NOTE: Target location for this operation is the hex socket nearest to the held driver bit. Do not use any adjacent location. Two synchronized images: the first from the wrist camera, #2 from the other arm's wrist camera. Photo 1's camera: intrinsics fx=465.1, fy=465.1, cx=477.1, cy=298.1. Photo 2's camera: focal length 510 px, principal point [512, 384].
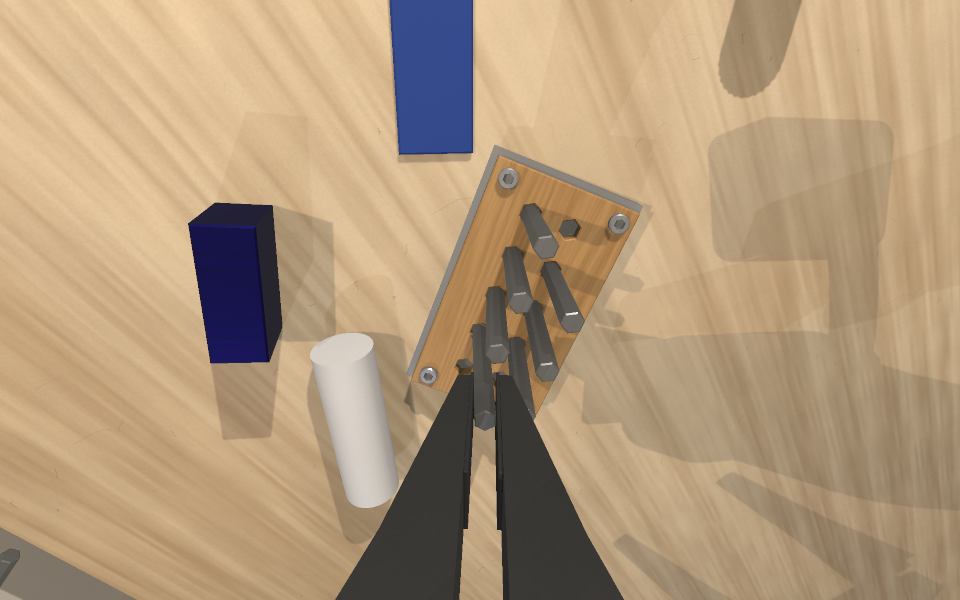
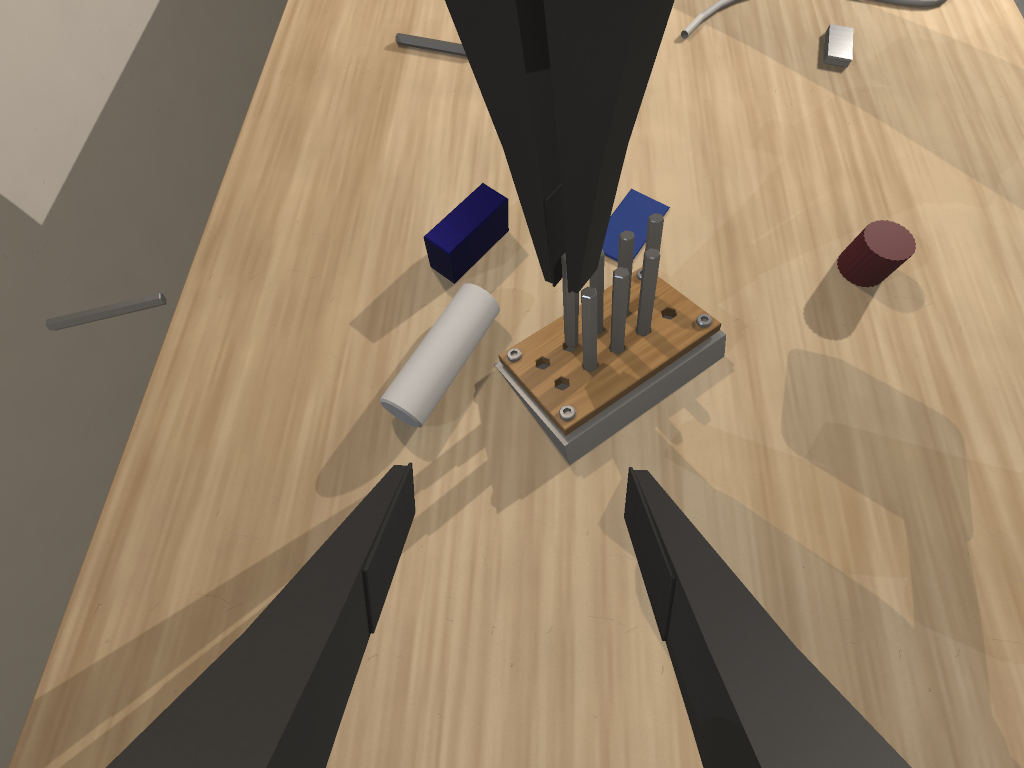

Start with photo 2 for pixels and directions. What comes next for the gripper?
Tilt the held driver bit's tail end 2.2° to the far side, pivoting on its leading end. Roll it 20.9° clockwise, as seen from its tail end. Shift the held driver bit 0.001 m left and 0.001 m to the near side. Then slide it straight in.
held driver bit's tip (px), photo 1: [480, 331]
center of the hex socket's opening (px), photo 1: [479, 332]
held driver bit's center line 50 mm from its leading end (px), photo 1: [484, 413]
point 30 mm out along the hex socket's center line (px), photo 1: [477, 373]
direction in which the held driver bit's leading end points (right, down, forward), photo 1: [-0.02, -0.36, 0.93]
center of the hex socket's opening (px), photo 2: [570, 345]
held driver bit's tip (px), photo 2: [571, 342]
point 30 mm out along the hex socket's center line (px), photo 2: [567, 300]
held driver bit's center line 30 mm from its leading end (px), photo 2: [570, 298]
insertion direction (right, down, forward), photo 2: [0.13, 0.56, 0.82]
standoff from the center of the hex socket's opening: 0.001 m
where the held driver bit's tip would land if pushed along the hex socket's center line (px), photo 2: [571, 344]
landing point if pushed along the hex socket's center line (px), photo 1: [480, 330]
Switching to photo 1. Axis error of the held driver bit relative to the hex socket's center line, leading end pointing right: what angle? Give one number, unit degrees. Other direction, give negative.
-2.5
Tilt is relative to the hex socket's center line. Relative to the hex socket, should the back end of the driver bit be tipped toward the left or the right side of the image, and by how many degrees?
Toward the left side, 2.5 degrees
